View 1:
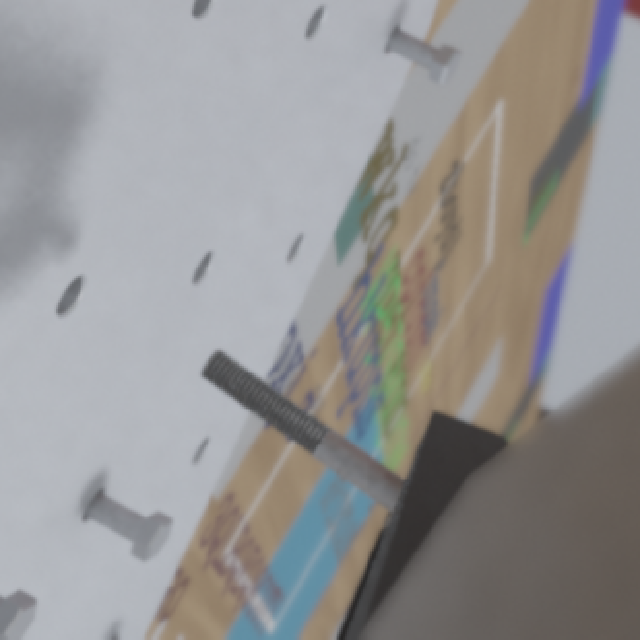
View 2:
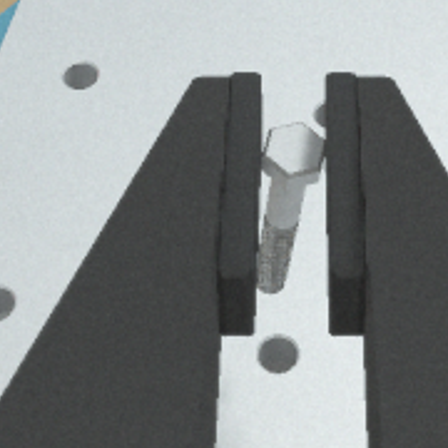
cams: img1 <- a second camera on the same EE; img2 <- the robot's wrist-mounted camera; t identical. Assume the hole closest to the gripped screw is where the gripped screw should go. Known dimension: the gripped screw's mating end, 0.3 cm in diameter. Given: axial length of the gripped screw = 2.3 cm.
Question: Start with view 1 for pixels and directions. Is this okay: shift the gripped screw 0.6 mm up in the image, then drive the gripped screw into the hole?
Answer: No. That move goes the wrong way. Tilt the gripped screw's rear end 7.0° up in the image, pivoting on its tip. Shift the gripped screw 0.6 mm down in the image. Then push it straight in.
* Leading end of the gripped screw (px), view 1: [210, 362]
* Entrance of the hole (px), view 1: [71, 296]
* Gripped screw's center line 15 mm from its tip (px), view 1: [348, 460]
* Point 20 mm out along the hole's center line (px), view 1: [267, 400]
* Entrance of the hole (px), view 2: [277, 353]
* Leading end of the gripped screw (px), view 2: [269, 280]
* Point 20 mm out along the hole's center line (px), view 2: [274, 247]
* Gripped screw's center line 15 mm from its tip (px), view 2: [285, 198]
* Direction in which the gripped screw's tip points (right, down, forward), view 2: [-0.11, 0.57, 0.82]
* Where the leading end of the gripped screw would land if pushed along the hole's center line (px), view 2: [272, 351]
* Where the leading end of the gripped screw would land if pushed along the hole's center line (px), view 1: [75, 290]

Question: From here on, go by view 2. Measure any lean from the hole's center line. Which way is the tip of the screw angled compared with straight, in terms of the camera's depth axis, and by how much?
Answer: Away from the camera, 3.8°

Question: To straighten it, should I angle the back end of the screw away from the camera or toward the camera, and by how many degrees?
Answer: Away from the camera, 3.8 degrees
